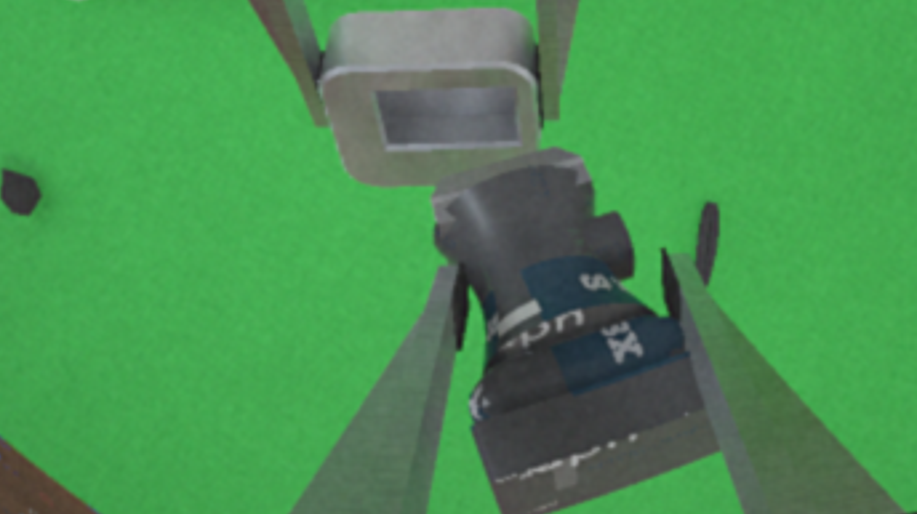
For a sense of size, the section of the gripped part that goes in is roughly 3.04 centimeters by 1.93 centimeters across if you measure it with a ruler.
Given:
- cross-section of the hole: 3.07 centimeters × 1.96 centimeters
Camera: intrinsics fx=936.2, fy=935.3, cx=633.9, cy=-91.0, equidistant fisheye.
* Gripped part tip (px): (501, 184)
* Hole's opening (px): (447, 120)
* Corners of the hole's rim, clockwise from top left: (373, 93), (512, 89), (518, 144), (388, 148)
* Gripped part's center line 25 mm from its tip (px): (541, 281)
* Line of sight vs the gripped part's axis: 53.0°
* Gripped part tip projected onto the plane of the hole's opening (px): (501, 98)
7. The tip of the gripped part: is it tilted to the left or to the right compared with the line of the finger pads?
Left
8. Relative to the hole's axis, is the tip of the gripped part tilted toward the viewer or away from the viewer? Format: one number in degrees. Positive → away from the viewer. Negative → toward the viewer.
4.0
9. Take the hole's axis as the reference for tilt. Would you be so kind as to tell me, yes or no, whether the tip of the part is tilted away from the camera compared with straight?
Yes
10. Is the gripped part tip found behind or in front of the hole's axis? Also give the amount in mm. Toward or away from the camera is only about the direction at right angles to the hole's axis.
In front, 8 mm
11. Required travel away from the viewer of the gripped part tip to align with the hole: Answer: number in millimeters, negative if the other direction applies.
8
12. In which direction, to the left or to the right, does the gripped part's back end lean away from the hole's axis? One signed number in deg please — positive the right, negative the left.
16.5
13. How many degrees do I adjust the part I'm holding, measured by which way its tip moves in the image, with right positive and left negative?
16.5°
